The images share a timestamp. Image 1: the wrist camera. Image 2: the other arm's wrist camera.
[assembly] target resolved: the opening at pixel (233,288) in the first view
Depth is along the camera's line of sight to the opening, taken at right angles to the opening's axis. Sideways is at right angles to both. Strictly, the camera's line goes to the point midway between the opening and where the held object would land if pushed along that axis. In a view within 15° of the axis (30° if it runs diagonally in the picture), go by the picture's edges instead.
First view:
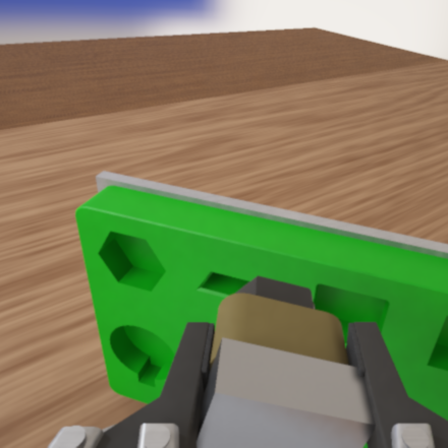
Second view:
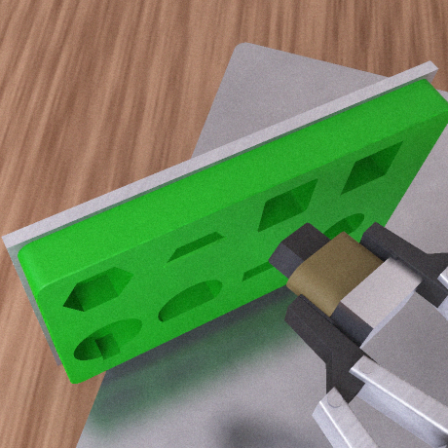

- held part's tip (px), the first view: (279, 291)
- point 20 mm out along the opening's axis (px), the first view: (212, 325)
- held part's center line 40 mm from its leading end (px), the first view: (283, 418)
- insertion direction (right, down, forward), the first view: [0.28, -0.48, 0.83]
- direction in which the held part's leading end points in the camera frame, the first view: [0.00, -0.48, 0.88]
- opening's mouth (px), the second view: (196, 246)
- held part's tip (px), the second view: (291, 238)
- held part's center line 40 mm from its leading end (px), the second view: (379, 309)
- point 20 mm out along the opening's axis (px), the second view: (220, 285)
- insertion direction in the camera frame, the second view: [-0.45, -0.79, 0.42]
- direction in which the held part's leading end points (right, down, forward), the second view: [-0.68, -0.62, 0.38]
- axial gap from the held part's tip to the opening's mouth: 26 mm
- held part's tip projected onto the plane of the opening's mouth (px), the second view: (254, 185)
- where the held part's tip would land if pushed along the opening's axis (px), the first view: (299, 241)

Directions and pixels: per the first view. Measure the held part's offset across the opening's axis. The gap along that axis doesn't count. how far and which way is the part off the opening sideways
14 mm right

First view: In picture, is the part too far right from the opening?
Yes

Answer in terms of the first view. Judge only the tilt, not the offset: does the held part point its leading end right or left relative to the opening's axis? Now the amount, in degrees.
left, 14.7 degrees

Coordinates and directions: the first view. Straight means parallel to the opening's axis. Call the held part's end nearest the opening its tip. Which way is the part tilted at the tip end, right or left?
Left

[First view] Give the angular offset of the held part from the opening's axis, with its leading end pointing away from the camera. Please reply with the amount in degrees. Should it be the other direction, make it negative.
7.3

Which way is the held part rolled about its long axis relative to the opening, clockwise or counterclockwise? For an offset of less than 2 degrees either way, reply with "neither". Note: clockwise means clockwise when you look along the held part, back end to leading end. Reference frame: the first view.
clockwise

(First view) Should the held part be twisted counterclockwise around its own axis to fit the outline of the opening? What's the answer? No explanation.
yes

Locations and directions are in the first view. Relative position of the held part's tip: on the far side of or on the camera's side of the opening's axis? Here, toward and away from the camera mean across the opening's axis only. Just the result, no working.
camera's side
